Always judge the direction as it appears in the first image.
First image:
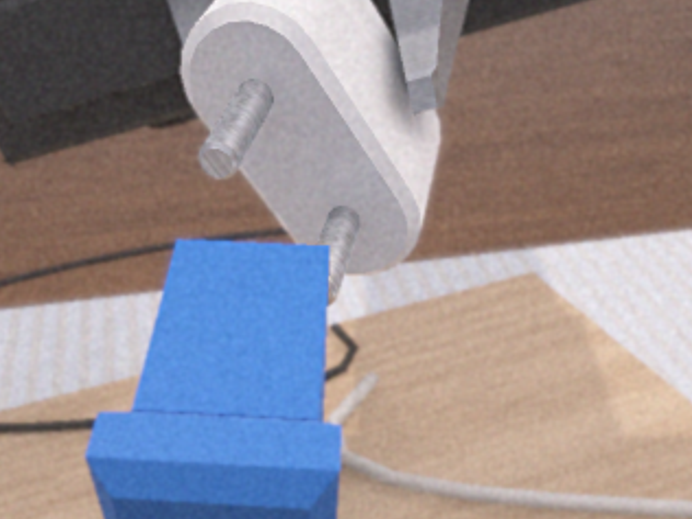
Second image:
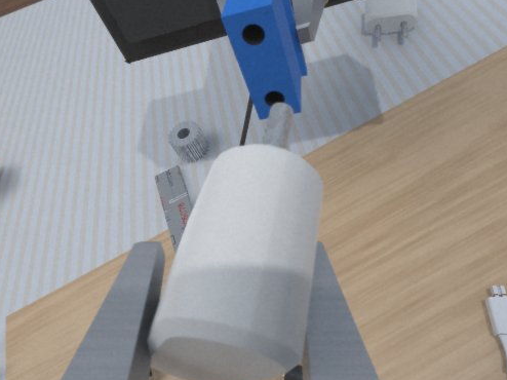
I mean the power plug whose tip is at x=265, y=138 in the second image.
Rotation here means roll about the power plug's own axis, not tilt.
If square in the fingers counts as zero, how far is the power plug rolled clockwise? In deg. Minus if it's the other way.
-19
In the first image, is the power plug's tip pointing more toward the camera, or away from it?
toward
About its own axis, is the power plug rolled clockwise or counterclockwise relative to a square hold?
counterclockwise
